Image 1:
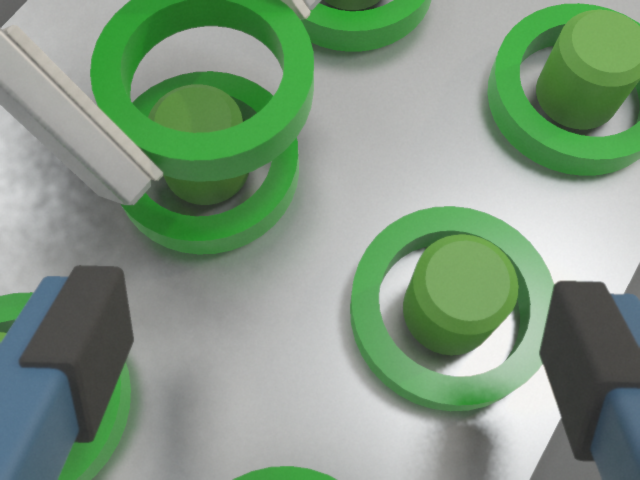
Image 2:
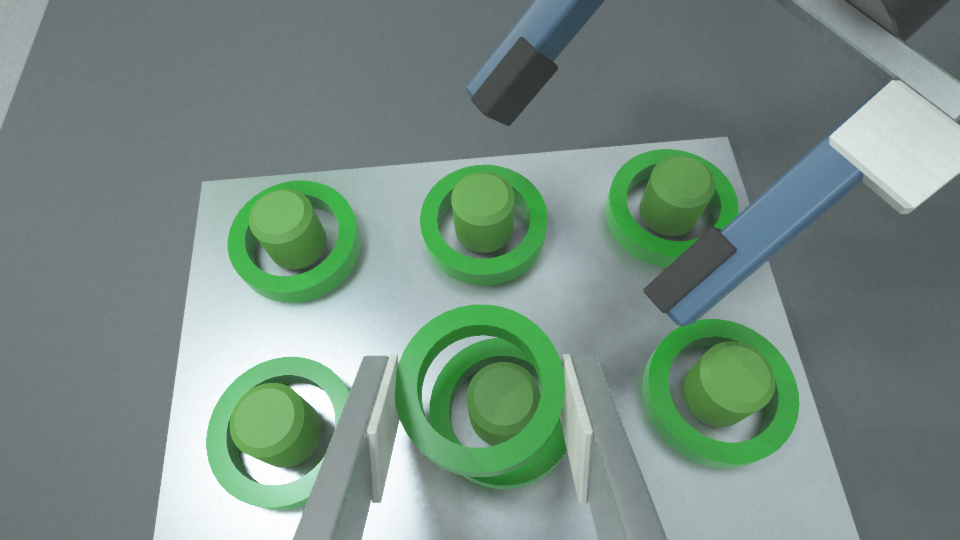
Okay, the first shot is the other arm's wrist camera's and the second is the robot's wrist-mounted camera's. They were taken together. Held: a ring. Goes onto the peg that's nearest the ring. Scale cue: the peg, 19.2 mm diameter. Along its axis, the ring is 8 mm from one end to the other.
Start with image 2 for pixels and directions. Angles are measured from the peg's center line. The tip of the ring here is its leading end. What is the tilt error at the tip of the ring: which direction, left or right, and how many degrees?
Right, 2°
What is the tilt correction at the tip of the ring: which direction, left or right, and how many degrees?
Left, 2°
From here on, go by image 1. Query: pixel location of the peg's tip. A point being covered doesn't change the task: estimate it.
x=192, y=120
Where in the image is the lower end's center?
x=208, y=88
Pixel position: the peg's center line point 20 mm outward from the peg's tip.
x=173, y=59
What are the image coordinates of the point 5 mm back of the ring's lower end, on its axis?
x=204, y=72
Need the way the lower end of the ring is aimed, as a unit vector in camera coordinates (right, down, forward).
[-0.02, 0.39, 0.92]
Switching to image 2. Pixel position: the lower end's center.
x=481, y=392
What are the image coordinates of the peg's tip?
x=503, y=395
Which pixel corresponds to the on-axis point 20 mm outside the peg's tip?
x=504, y=373
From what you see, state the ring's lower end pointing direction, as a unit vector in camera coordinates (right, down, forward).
[0.06, 0.43, 0.90]
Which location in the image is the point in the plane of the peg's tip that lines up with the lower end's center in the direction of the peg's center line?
x=481, y=396
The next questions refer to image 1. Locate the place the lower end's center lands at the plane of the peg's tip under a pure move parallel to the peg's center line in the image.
x=211, y=100
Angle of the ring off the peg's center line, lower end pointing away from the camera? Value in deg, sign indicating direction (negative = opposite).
-1
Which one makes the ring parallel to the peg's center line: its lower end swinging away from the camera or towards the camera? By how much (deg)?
1 deg away
